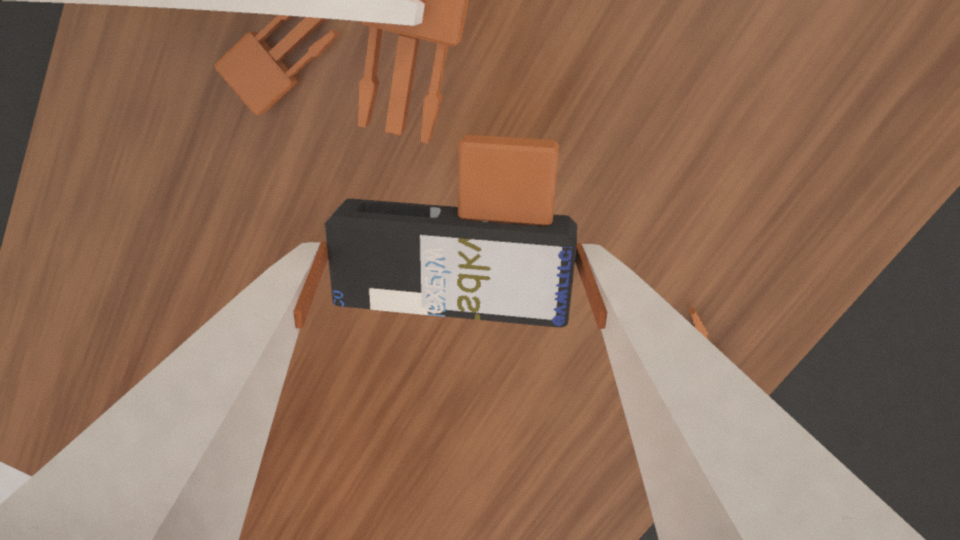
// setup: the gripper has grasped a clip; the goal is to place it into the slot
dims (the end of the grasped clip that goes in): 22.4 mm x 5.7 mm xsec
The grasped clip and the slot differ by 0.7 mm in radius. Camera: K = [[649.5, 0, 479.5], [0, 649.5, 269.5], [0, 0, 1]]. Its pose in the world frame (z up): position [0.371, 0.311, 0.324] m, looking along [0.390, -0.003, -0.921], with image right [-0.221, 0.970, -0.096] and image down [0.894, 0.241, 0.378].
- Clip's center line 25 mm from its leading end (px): [408, 41]
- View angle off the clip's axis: 70°
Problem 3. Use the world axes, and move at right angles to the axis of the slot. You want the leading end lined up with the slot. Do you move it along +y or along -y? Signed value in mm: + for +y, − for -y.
1.9
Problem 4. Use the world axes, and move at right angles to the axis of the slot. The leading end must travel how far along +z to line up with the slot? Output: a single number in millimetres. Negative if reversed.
6.7
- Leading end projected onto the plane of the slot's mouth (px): [397, 200]
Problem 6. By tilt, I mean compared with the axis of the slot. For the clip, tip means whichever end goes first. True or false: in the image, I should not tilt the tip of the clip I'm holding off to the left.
True
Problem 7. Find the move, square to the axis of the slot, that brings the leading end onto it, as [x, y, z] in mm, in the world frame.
[0.4, 1.9, 6.7]
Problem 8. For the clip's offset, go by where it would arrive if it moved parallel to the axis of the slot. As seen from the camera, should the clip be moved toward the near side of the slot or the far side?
near
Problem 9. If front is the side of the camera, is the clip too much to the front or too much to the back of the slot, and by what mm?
Too much to the back, 6.9 mm.
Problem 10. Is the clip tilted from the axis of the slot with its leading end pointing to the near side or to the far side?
Far side
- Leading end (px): [395, 131]
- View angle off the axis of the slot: 67°
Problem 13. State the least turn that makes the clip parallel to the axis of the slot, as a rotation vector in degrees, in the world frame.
[1, 0, 11]
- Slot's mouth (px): [398, 209]
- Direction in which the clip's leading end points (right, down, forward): [-0.21, 0.84, 0.50]
